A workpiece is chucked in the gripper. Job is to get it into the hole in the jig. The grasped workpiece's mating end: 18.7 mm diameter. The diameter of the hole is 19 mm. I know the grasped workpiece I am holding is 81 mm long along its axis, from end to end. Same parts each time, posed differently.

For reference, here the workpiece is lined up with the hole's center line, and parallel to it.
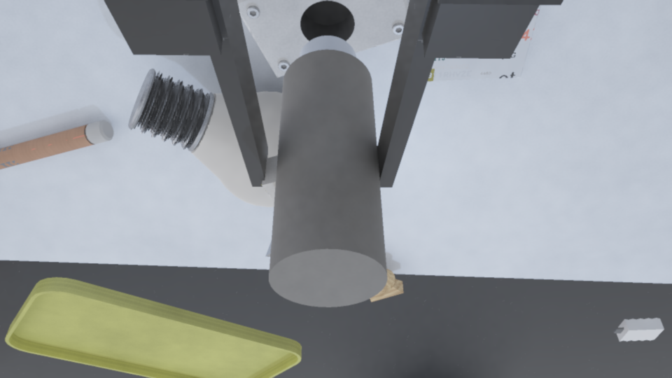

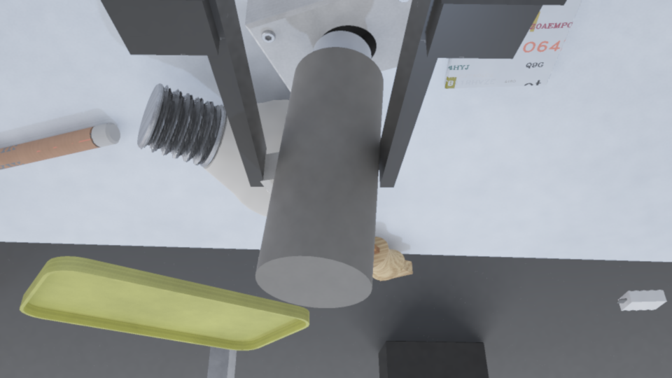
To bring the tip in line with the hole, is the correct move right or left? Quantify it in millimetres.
Right, 1.7 mm
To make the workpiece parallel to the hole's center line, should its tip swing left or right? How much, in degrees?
Left, 5.5°
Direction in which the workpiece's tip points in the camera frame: [0.09, -0.81, 0.57]

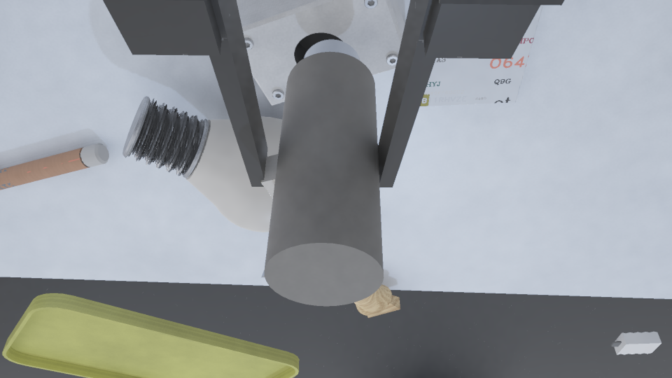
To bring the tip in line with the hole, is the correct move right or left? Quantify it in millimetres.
Left, 3.5 mm
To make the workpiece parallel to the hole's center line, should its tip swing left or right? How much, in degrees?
Left, 1.7°
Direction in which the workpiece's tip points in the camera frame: [0.02, -0.76, 0.65]

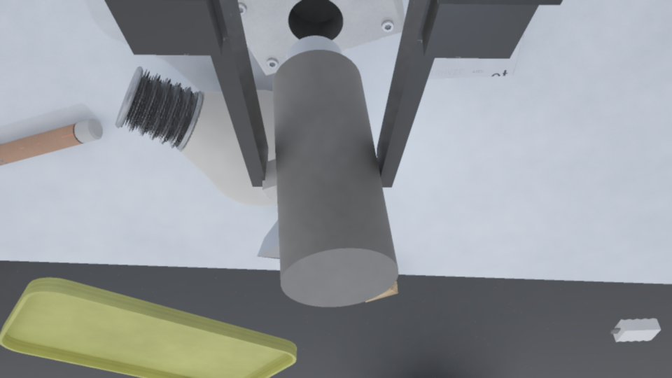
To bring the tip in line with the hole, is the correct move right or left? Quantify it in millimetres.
Right, 0.3 mm
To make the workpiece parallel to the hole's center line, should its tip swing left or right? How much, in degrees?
Right, 5.0°
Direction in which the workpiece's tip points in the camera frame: [-0.10, -0.78, 0.61]
